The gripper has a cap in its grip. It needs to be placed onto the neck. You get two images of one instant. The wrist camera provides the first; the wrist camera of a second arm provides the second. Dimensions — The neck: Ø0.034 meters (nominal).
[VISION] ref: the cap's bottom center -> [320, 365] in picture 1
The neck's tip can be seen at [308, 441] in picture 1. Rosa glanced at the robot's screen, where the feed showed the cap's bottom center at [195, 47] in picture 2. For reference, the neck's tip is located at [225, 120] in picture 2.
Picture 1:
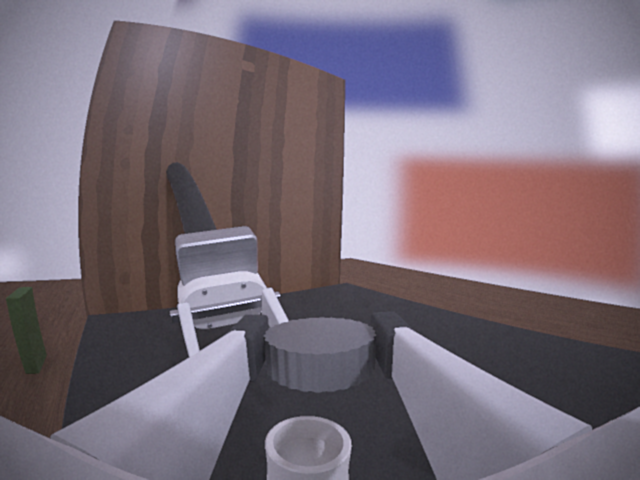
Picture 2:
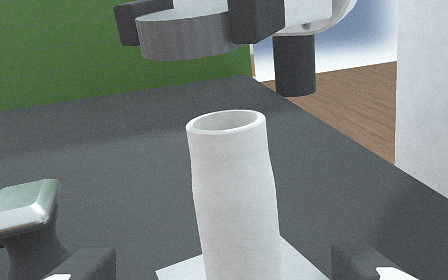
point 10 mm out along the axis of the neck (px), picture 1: [308, 424]
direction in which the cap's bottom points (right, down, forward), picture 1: [0.02, 1.00, 0.00]
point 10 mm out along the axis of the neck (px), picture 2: [222, 97]
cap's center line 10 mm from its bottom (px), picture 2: [191, 20]
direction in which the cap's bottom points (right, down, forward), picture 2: [0.12, 0.90, 0.41]
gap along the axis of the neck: 32.0 mm
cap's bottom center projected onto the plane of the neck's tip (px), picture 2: [206, 126]
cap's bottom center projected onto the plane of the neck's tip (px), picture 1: [318, 426]

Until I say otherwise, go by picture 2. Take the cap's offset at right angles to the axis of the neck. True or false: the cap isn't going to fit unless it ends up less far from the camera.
False

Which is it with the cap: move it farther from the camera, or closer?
Move it farther from the camera, 6.1 mm.

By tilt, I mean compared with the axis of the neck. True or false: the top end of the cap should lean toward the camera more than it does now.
False

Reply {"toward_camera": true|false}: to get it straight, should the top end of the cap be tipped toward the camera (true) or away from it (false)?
{"toward_camera": false}

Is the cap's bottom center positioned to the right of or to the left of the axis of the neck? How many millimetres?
8.2 mm left

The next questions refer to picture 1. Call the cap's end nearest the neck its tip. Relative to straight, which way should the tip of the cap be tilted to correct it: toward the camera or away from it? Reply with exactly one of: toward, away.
away

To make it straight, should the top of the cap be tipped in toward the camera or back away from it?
It should be tipped 5.0 degrees in toward the camera.
